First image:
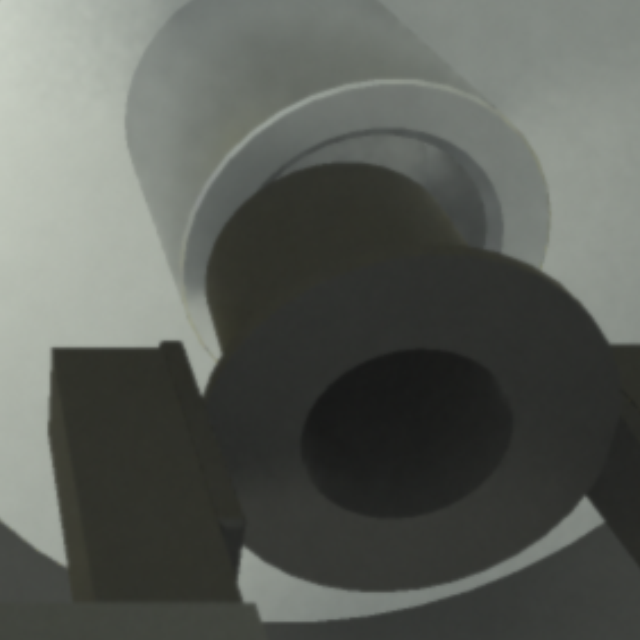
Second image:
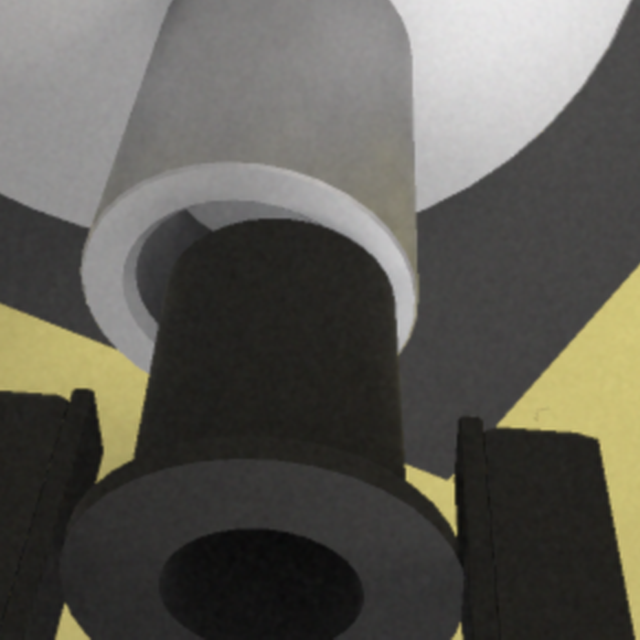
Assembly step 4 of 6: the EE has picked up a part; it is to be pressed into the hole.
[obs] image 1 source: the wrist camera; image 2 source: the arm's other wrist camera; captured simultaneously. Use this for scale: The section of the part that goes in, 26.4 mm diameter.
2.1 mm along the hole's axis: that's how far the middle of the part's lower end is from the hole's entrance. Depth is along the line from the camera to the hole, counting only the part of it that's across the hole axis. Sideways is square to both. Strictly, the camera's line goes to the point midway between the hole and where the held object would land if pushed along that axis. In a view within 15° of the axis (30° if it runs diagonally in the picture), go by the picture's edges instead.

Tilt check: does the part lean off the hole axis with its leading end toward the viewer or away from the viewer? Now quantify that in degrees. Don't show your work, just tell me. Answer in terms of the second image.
Away, 0.7°
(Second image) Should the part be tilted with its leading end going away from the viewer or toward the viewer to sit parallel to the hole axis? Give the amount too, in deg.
Toward, 0.7°
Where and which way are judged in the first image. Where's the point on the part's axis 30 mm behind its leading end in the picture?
[404, 433]
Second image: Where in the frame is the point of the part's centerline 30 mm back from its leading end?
[261, 586]
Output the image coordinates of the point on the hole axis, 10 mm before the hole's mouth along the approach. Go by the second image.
[234, 371]
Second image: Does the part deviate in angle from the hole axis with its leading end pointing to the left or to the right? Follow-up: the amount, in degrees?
Left, 2.6°
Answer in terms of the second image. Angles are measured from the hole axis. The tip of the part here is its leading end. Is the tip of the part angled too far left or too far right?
Too far left
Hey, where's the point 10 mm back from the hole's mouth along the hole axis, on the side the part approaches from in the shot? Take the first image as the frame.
[392, 300]
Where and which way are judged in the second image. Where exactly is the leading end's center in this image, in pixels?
[279, 305]
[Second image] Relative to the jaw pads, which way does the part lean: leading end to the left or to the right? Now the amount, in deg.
Left, 2.7°
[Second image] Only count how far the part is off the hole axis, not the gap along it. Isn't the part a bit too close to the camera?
Yes
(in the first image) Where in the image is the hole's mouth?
[363, 256]
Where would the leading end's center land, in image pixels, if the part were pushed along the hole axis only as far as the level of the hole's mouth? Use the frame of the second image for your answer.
[281, 290]
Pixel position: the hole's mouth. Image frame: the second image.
[246, 296]
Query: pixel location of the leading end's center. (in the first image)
[329, 275]
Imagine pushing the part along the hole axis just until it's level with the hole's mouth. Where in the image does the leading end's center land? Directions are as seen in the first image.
[324, 267]
